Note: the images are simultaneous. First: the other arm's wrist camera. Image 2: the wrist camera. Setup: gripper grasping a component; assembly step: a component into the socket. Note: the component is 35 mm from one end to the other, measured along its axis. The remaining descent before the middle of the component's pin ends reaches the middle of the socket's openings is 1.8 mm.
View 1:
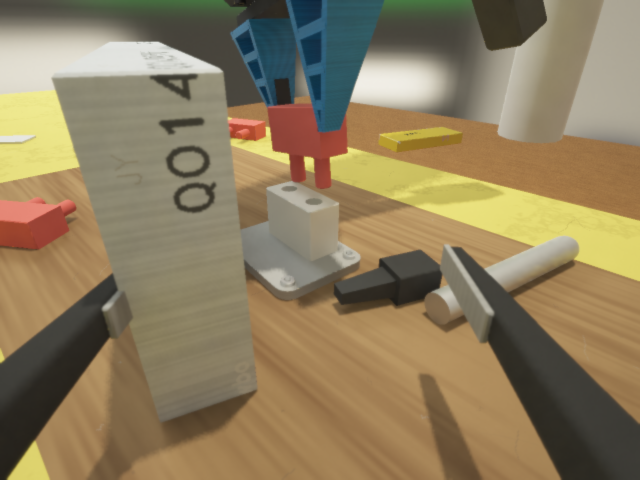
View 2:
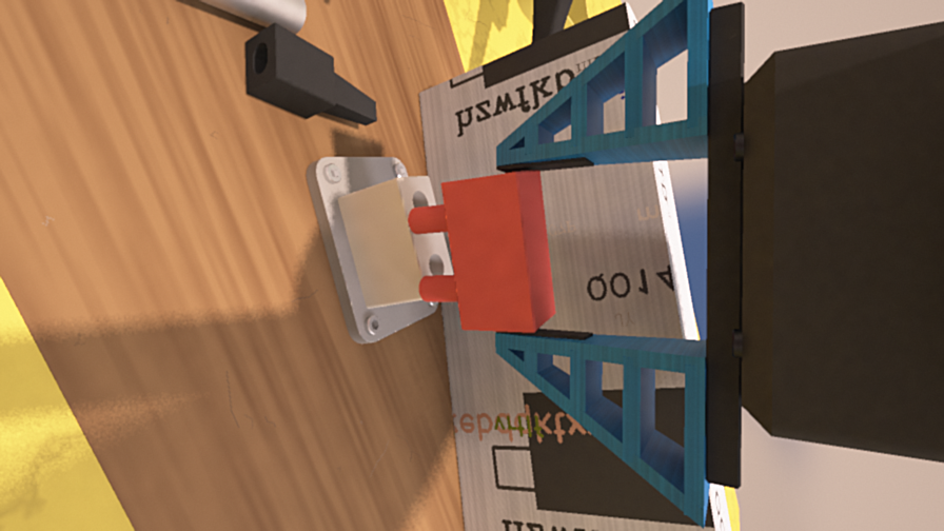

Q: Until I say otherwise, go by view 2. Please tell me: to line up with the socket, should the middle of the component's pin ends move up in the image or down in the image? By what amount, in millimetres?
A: up, 5 mm
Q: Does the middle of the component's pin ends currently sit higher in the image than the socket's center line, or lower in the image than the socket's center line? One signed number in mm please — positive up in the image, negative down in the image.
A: -5
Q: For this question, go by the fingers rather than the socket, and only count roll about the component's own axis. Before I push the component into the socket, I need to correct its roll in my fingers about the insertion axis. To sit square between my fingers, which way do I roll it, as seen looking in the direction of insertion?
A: Clockwise
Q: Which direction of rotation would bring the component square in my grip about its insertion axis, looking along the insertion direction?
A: Clockwise
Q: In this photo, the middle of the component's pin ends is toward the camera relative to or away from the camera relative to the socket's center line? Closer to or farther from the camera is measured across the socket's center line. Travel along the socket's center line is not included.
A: toward
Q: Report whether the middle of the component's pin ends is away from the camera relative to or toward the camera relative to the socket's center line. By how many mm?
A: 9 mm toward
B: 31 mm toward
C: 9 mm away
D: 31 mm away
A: A
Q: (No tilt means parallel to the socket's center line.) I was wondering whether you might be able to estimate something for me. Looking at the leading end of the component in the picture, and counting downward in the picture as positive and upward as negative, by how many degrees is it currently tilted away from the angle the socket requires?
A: -8°
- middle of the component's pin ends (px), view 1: x=310, y=183
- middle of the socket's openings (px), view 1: x=301, y=194
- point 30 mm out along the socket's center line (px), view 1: x=299, y=127
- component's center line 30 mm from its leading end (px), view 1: x=305, y=117
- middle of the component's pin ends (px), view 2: x=419, y=255
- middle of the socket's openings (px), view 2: x=428, y=235
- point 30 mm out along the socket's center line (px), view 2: x=519, y=212
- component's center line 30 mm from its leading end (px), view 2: x=518, y=249
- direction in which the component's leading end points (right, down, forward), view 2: [-0.87, 0.04, 0.50]
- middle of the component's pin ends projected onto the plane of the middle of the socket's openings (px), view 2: x=414, y=256
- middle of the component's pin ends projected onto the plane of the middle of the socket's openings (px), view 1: x=310, y=187
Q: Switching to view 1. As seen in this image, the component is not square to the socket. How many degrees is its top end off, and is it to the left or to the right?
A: 4 degrees, to the left
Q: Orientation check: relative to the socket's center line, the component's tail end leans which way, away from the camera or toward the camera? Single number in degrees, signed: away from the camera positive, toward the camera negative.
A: 6
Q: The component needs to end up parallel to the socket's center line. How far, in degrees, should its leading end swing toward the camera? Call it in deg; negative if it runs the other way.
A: -6
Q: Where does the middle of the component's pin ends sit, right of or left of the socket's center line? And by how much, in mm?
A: right, 5 mm
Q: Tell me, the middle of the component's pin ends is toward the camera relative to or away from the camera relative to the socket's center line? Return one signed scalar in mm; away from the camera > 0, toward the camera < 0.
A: 9
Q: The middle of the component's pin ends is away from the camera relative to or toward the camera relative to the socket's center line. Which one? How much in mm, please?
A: away, 9 mm
